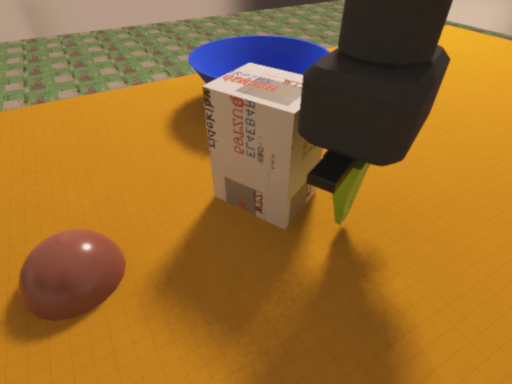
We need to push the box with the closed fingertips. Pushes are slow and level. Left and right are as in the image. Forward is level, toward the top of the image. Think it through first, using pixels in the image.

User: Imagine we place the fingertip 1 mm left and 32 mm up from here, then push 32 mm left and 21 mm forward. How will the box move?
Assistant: Center of mass: [266, 145]
Path: [349, 181] to [296, 162]
Looking along the push, its line passes 1 mm left of the center of mass.
That leaves almost no lever to turn it.
Answer: It slides along with almost no turn.
